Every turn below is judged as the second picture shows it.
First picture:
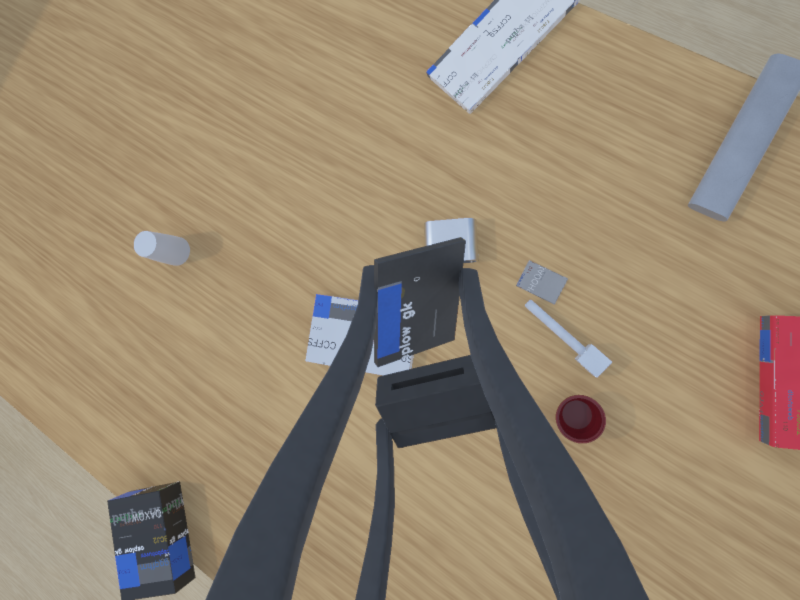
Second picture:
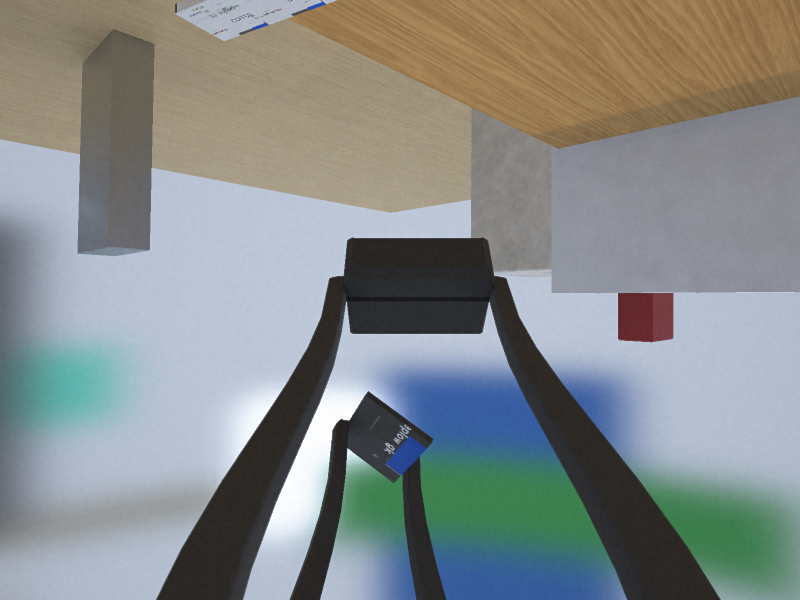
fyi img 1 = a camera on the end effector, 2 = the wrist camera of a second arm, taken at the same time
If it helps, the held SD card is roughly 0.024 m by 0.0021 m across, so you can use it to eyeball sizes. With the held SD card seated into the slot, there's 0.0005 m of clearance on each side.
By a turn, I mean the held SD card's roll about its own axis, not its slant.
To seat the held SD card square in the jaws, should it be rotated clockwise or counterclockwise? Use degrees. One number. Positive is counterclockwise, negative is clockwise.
30
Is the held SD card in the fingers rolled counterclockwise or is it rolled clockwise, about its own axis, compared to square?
Clockwise
